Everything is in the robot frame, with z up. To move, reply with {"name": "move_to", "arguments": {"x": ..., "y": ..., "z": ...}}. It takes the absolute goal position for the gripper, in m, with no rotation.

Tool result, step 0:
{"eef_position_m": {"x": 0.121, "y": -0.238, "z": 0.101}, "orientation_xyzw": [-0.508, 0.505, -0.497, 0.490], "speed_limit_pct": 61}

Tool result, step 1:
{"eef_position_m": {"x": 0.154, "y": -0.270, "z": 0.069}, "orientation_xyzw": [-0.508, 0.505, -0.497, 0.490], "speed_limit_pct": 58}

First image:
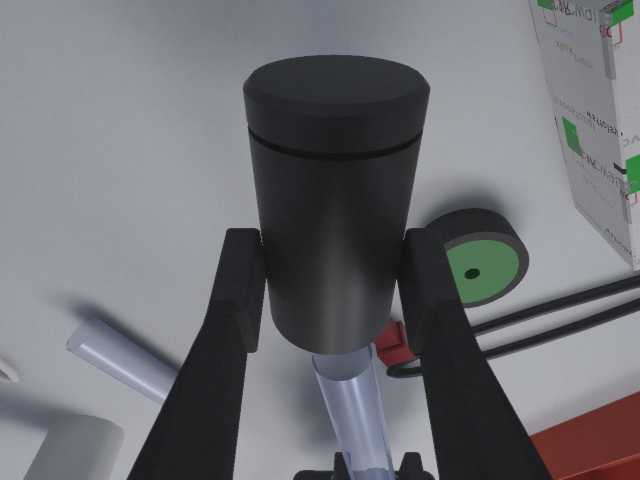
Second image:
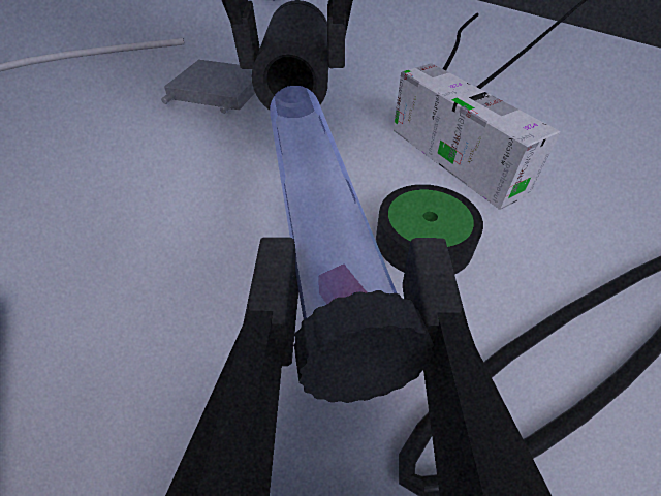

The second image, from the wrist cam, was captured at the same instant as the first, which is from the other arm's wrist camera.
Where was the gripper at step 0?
{"x": 0.121, "y": -0.238, "z": 0.101}
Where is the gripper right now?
{"x": 0.154, "y": -0.270, "z": 0.069}
